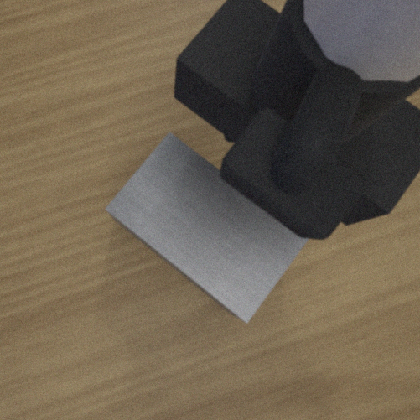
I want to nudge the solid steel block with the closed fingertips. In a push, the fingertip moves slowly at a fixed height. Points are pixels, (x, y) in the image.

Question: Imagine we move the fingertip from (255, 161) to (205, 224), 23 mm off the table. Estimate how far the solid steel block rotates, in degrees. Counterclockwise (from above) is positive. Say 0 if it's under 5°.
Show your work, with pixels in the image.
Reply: In the image, it goes mostly down.
The center of mass is at (202, 228).
The push's line passes through the center of mass.
Pushing down, through the center of mass, slides it with almost no turn.
Answer: 0
